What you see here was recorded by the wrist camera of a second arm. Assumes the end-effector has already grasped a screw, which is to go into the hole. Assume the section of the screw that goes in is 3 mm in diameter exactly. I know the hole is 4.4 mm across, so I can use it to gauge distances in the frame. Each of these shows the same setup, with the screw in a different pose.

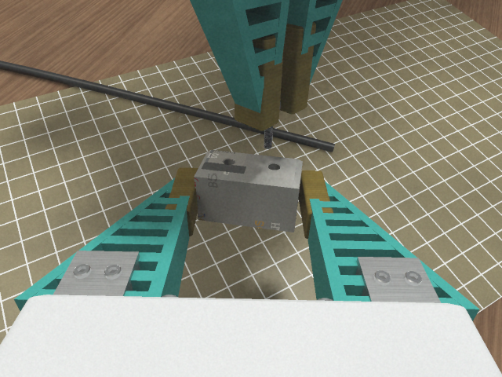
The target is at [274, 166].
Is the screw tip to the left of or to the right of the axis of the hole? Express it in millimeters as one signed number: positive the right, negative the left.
-2.7
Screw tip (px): [267, 147]
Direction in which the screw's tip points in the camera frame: [-0.01, 0.80, 0.60]

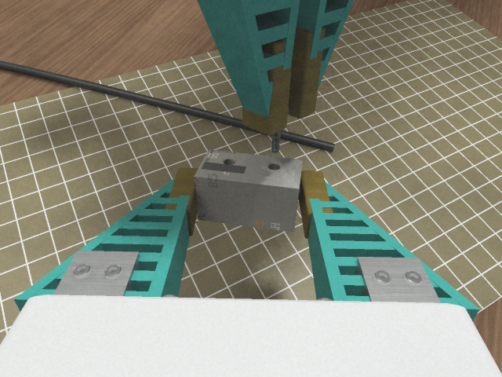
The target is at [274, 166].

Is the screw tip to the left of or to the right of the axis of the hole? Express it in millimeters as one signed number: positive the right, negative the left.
0.0
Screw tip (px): [275, 151]
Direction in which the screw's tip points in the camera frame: [-0.01, 0.80, 0.60]

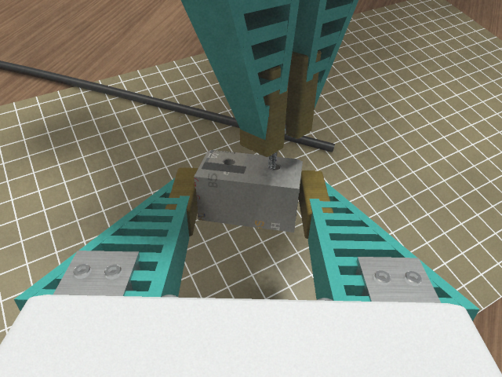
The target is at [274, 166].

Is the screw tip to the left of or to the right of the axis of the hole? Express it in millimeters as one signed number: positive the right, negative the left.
-0.9
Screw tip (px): [271, 166]
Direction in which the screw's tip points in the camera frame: [-0.04, 0.74, 0.68]

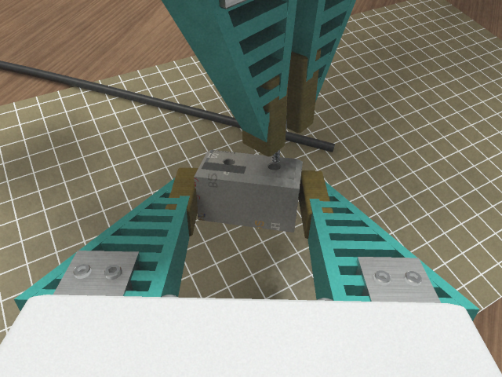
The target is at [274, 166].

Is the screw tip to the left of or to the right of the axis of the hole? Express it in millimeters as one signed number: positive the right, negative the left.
+0.5
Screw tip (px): [275, 160]
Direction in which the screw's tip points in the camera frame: [0.03, 0.69, 0.72]

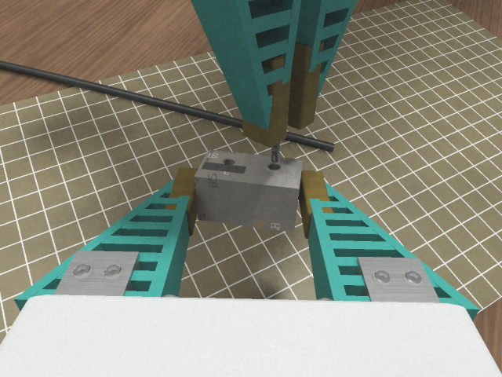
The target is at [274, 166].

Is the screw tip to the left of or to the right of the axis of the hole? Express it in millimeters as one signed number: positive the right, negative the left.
0.0
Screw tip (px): [274, 161]
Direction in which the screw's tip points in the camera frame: [-0.02, 0.80, 0.60]

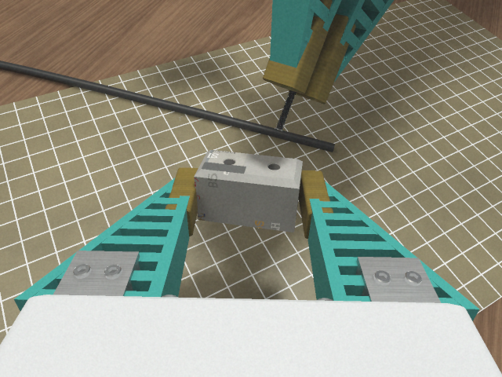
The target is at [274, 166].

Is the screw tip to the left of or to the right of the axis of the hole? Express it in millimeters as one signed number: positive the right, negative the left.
+0.8
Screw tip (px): [278, 129]
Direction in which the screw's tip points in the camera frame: [-0.33, 0.91, 0.23]

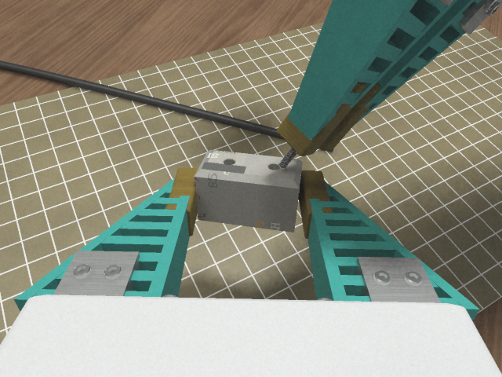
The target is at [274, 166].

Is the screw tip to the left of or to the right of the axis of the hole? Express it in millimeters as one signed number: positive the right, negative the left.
+2.7
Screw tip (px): [281, 166]
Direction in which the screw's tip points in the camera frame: [-0.52, 0.66, 0.54]

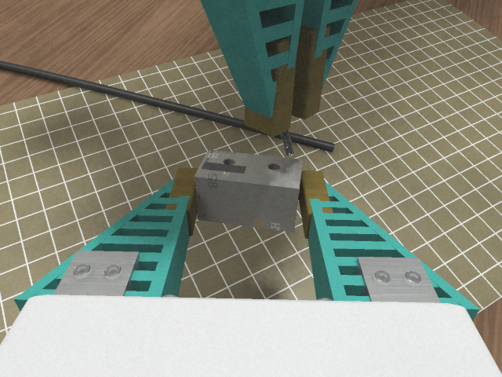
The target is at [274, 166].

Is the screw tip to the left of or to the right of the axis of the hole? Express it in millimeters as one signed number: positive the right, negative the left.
+5.3
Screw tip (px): [290, 154]
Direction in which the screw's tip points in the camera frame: [0.27, 0.83, 0.48]
